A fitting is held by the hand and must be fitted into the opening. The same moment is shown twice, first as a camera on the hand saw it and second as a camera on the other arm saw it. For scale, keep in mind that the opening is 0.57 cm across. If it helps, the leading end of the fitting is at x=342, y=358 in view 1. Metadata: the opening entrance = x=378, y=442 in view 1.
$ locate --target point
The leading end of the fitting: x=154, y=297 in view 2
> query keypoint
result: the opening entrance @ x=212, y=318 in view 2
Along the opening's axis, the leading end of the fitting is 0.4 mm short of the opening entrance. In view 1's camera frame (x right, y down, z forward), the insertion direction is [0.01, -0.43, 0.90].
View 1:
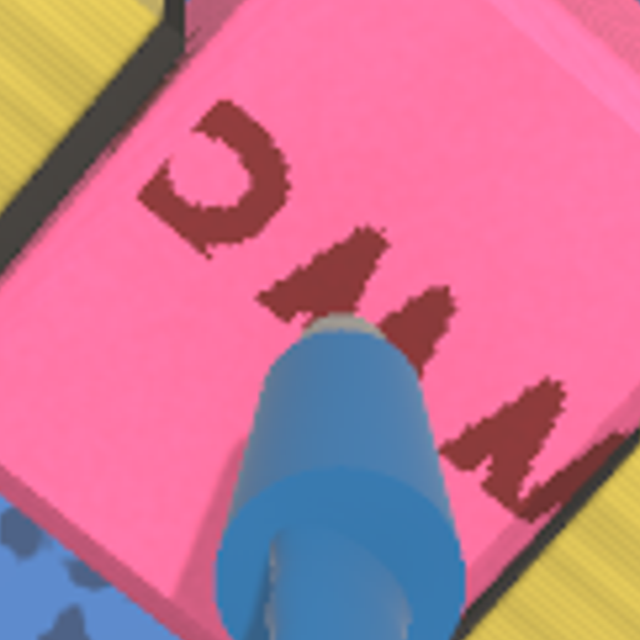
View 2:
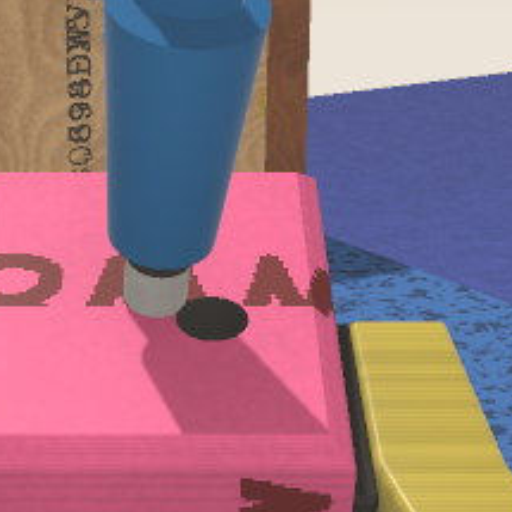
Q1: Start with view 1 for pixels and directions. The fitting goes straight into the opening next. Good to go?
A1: Not yet. Tilt the fitting's rear end 6° towards the camera, pivoting on its leading end. Shift the fitting 2 mm right and 5 mm away from the camera. Then guide it straight in.
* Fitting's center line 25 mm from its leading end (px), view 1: x=340, y=571
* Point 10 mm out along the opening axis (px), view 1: x=377, y=506
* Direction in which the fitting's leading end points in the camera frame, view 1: [0.00, -0.52, 0.85]
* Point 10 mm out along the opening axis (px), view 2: x=216, y=209
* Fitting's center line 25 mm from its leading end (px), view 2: x=186, y=17
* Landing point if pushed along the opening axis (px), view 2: x=154, y=301
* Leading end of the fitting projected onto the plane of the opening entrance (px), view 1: x=342, y=355

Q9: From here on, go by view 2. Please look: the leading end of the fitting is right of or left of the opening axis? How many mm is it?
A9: Left, 5 mm

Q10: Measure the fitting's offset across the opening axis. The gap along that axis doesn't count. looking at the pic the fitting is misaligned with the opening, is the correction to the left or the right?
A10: to the right
